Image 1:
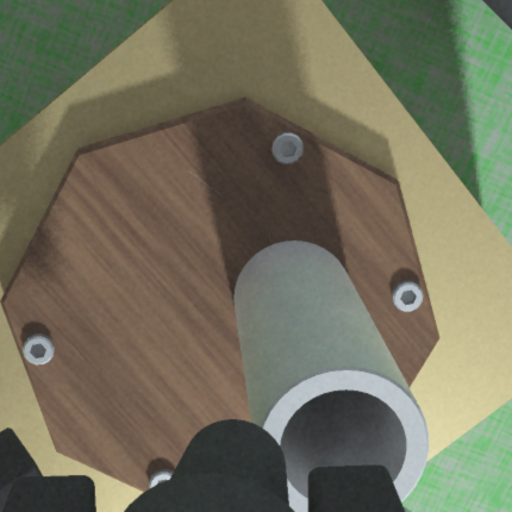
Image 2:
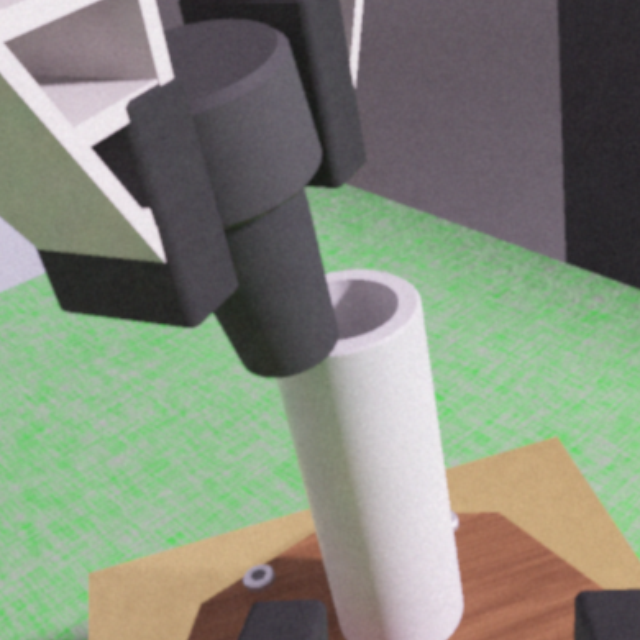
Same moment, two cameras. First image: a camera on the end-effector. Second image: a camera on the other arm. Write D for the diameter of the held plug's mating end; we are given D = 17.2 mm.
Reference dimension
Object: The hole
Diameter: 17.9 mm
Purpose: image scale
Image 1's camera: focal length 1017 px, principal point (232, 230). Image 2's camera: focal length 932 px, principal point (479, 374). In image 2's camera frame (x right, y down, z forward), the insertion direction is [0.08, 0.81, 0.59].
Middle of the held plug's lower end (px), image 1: (234, 467)
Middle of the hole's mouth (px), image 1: (343, 449)
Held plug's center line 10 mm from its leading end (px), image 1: (227, 502)
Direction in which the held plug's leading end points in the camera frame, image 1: [0.09, -0.21, 0.97]
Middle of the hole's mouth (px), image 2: (341, 308)
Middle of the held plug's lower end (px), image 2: (289, 343)
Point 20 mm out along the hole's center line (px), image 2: (317, 188)
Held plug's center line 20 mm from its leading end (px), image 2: (242, 223)
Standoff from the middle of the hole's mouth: 3.8 mm
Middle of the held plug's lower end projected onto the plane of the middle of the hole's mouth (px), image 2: (295, 366)
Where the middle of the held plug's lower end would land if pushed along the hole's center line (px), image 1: (233, 455)

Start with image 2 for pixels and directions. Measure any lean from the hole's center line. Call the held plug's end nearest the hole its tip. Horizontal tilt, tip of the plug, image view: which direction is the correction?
Left

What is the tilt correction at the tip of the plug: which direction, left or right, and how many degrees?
Left, 6°

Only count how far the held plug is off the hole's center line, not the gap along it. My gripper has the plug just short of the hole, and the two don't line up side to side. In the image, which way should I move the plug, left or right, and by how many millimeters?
Right, 8.3 mm

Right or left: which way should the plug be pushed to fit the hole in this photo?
It should be pushed to the right.

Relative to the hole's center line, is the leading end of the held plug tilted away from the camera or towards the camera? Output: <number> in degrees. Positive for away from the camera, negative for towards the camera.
5

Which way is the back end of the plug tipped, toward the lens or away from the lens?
Toward the lens

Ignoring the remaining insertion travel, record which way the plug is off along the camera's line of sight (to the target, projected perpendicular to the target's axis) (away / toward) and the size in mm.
Toward, 13.0 mm

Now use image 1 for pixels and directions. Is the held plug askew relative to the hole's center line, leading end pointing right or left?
Right

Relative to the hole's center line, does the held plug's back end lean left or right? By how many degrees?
7° left
